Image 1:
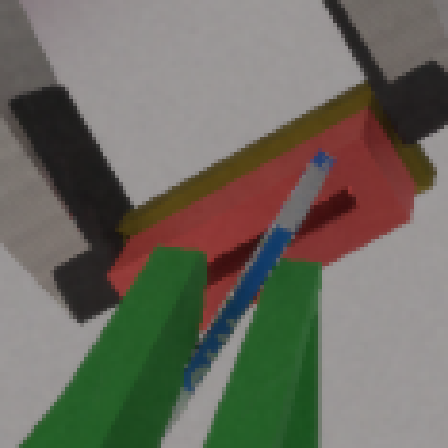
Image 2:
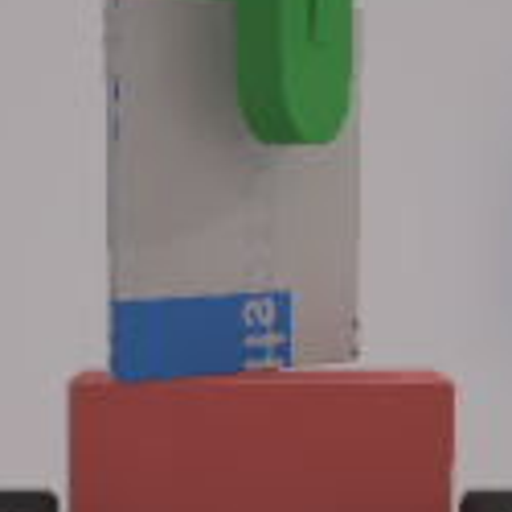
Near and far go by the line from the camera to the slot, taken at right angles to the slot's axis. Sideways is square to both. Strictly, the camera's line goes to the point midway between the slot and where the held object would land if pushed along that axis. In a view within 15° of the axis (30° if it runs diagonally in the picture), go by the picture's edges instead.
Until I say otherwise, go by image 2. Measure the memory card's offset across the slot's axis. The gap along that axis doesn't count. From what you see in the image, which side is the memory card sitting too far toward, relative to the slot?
The left
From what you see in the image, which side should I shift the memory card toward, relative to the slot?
The right
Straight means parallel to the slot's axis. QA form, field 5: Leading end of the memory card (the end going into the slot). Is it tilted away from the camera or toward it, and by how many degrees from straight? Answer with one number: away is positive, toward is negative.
4°
